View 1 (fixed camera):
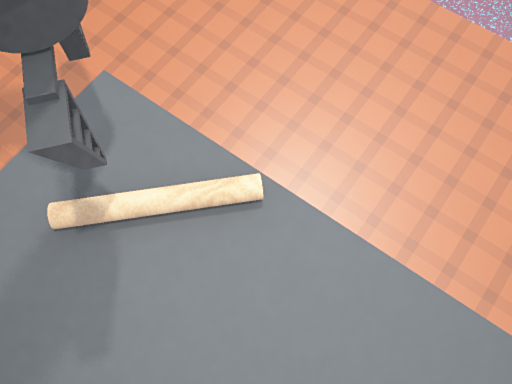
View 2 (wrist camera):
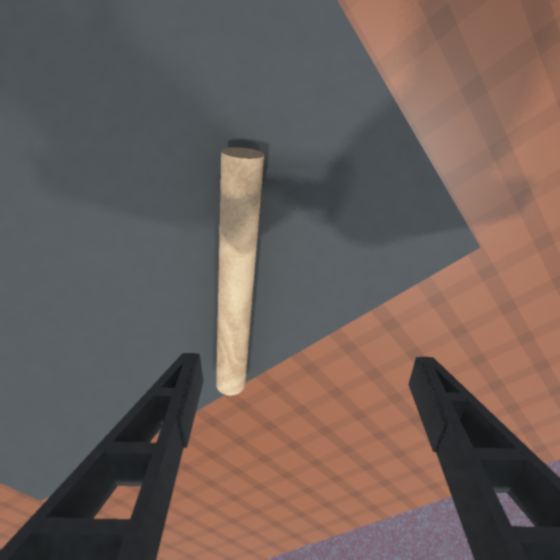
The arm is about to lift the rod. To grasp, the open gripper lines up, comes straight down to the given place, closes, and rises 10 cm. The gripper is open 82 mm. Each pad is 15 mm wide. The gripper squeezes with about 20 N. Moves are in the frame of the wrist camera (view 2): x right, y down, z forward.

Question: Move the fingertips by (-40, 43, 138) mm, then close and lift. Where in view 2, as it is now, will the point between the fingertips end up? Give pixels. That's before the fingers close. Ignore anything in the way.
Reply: (241, 381)

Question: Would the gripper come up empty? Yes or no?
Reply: No

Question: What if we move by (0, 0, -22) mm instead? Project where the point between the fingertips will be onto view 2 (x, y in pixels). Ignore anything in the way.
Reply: (311, 384)

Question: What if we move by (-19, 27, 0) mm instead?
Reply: (256, 436)

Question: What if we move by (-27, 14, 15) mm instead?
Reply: (242, 393)

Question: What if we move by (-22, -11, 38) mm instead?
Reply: (255, 328)
